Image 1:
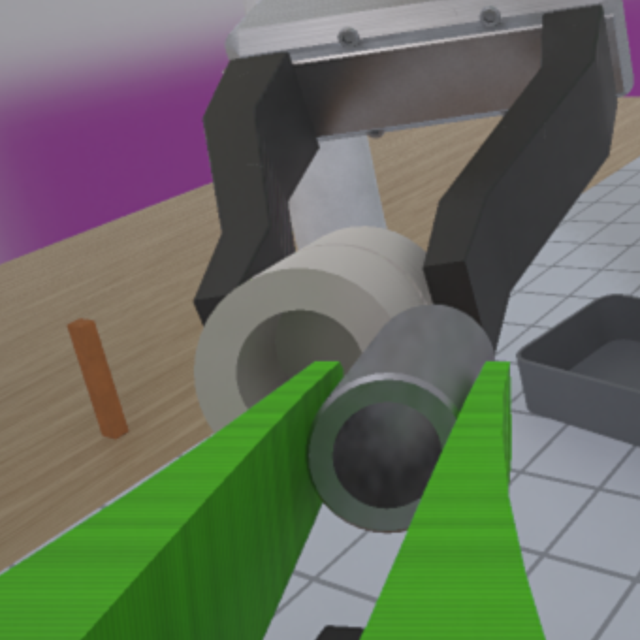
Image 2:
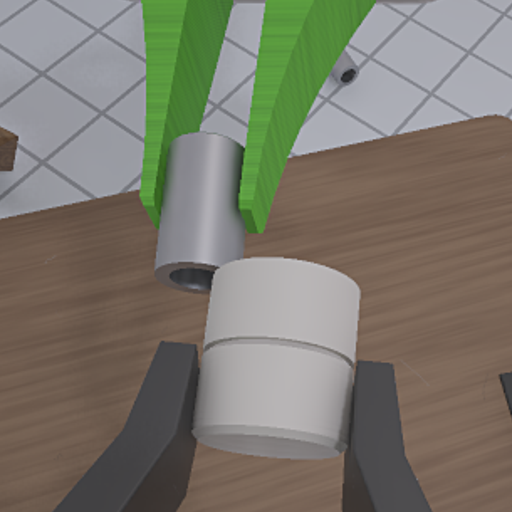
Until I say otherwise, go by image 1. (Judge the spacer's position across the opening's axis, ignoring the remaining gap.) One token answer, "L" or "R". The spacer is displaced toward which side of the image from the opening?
R
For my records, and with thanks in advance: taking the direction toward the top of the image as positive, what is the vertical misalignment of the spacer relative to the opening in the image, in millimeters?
+1.1 mm
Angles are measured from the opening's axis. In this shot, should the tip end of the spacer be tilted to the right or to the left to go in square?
It should be tilted to the right.
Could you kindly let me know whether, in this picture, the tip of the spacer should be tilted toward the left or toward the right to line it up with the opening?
The tip should be tilted toward the right.
